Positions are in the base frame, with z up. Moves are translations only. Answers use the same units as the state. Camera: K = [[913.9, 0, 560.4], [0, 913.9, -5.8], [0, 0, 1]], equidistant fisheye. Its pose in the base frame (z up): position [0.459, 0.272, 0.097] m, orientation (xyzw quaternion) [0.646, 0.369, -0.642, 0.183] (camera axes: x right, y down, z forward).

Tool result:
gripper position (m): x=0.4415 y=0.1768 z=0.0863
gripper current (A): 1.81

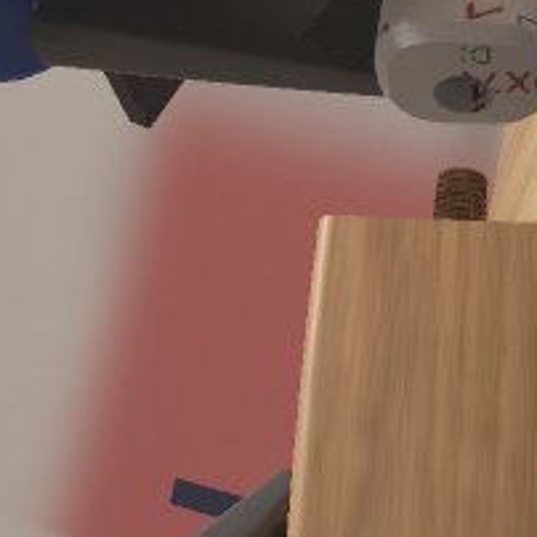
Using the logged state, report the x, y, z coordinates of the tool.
x=0.4415 y=0.1768 z=0.0863
